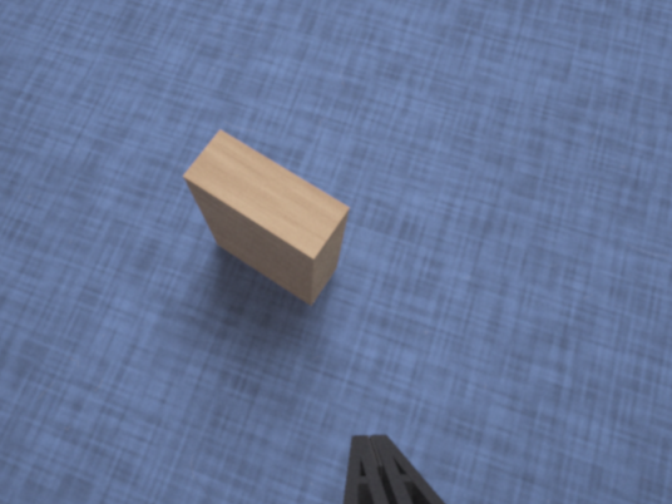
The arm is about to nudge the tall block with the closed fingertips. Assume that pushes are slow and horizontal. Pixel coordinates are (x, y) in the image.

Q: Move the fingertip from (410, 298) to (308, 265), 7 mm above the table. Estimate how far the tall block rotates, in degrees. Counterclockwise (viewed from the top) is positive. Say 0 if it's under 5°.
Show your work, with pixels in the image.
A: In the image, it goes mostly left.
The center of mass is at (271, 229). Projected to the push's height, it's at (275, 252).
The push's line passes through the center of mass.
Pushing left, through the center of mass, slides it with almost no turn.
Answer: 0
